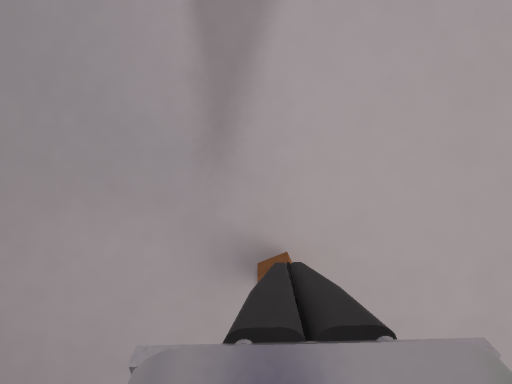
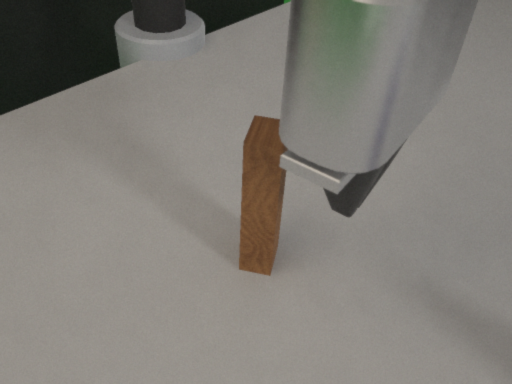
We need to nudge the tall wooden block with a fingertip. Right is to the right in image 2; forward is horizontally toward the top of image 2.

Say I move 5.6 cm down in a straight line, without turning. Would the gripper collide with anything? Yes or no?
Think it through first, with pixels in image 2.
Path of the gripper's tip: (346, 206) to (329, 280)
Height above the table: 6.9 cm to 1.3 cm
Nothing is in the way.
Answer: No
